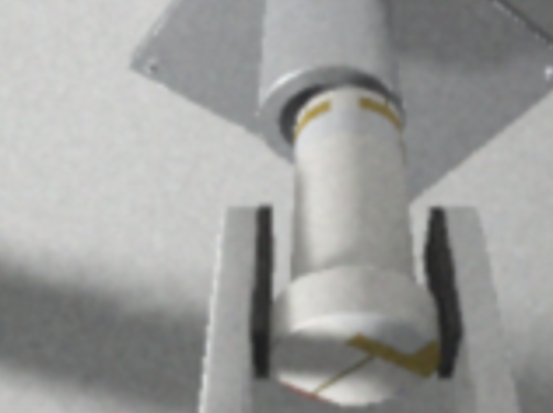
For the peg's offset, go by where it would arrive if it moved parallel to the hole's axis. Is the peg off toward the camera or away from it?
toward

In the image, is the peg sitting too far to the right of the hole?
Yes
